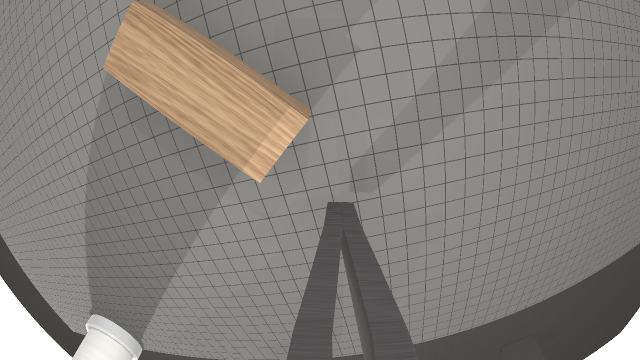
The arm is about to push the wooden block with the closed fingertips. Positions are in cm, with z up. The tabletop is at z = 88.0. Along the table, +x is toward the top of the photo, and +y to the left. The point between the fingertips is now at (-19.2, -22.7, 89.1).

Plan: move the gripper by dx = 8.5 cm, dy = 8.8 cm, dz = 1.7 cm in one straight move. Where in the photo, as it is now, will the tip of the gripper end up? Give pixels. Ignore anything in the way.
(151, 68)

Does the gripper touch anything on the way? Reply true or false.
true
